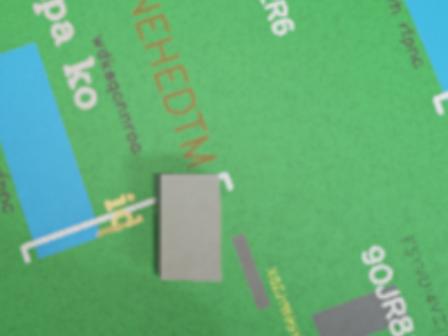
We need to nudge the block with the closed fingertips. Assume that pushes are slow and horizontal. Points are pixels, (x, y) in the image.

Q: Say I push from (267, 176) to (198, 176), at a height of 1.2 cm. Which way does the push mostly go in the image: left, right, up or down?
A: left

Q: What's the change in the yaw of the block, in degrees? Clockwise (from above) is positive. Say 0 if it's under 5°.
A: -34
